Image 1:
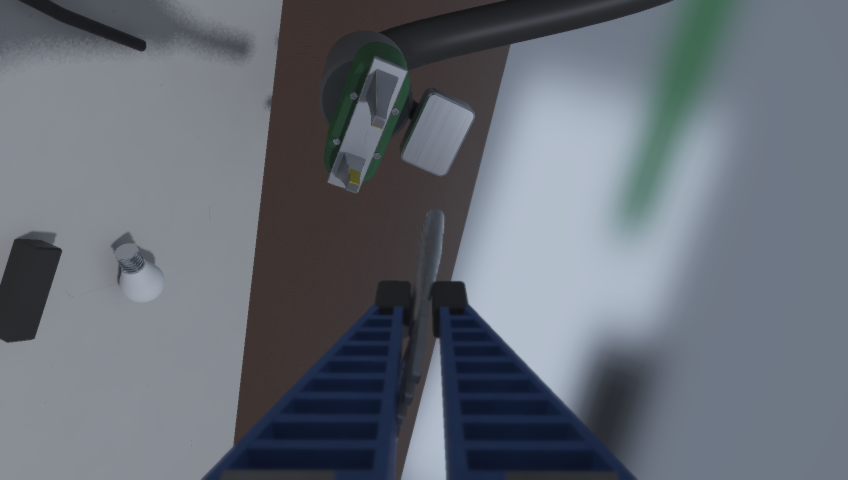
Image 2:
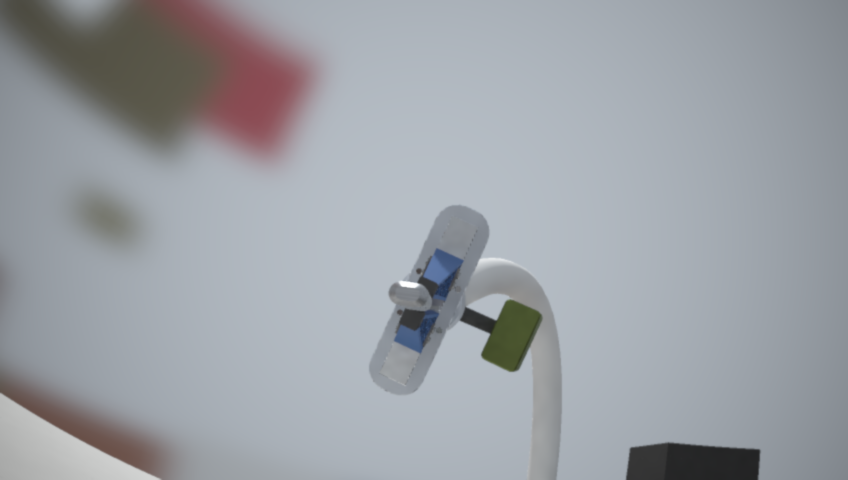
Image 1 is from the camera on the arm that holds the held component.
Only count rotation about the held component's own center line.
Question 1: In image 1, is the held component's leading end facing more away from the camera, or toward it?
Away
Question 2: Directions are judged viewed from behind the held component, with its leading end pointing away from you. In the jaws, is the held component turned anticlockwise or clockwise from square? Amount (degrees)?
Clockwise, 17 deg
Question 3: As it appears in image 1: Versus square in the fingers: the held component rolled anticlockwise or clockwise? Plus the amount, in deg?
Clockwise, 17 deg
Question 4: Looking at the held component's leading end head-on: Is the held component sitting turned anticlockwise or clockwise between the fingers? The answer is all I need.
Anticlockwise
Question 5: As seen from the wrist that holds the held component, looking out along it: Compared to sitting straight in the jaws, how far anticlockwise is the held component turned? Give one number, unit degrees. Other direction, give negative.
-17
